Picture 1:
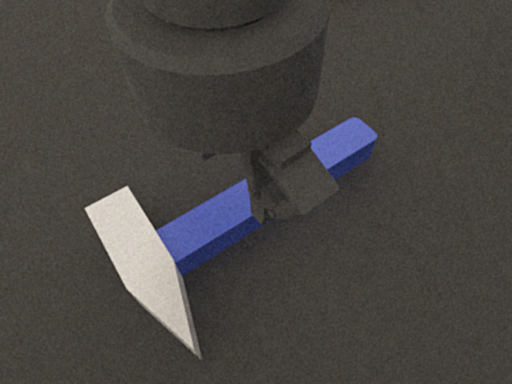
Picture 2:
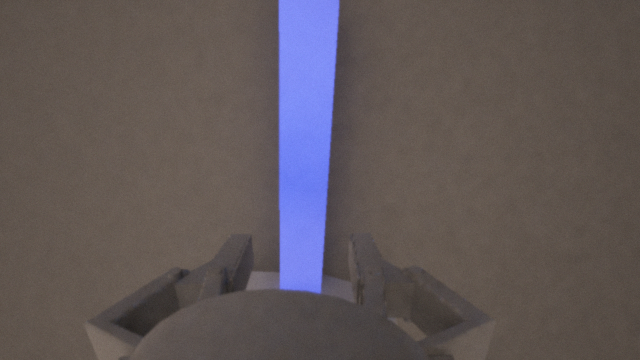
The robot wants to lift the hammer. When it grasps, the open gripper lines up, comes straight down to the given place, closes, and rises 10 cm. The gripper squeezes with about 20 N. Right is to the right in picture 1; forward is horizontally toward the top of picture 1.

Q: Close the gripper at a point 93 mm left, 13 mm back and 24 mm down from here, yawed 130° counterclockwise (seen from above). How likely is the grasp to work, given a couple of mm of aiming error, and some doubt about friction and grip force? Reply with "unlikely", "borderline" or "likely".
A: unlikely

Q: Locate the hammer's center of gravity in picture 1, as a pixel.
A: (156, 252)
